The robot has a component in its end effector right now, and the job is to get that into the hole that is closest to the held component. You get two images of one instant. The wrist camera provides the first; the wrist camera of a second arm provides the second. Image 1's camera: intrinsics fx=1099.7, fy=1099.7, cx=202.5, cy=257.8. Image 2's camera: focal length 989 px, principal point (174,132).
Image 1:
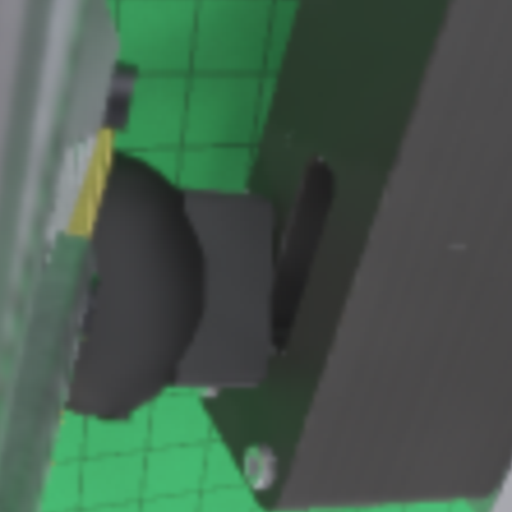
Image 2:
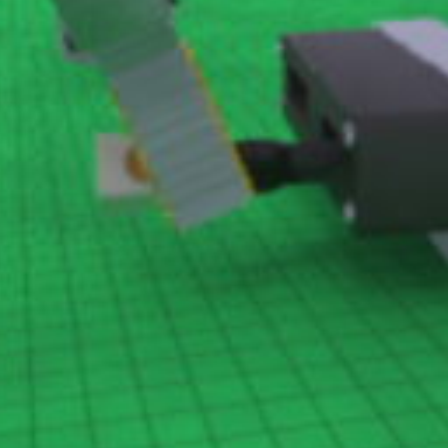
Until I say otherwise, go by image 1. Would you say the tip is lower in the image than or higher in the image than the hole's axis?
Lower
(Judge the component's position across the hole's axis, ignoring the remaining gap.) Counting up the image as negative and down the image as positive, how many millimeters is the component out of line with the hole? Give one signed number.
+4.0 mm
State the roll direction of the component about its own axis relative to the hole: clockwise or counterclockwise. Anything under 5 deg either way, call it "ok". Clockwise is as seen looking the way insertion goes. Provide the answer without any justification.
Counterclockwise
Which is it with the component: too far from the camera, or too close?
Too far from the camera, 6.8 mm.
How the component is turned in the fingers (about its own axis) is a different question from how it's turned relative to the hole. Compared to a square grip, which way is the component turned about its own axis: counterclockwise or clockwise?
Counterclockwise
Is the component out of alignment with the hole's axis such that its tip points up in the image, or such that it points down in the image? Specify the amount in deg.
Down, 0.6 deg
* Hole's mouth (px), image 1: (294,258)
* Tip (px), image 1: (259,290)
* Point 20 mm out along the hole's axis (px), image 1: (136,251)
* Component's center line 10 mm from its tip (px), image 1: (184,287)
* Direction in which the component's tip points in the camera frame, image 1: [0.92, 0.05, 0.40]
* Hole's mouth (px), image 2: (331,139)
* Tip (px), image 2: (332,161)
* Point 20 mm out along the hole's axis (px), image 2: (252,143)
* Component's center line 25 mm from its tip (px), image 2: (232,168)
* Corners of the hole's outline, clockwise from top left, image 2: (322,114), (340,138), (340,166), (322,139)
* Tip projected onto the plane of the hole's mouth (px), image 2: (336,161)
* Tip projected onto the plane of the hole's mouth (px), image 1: (266,290)
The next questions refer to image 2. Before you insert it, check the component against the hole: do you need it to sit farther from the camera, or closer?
Farther
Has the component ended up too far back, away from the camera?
No
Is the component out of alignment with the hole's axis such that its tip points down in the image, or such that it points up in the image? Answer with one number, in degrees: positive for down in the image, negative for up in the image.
-0.7
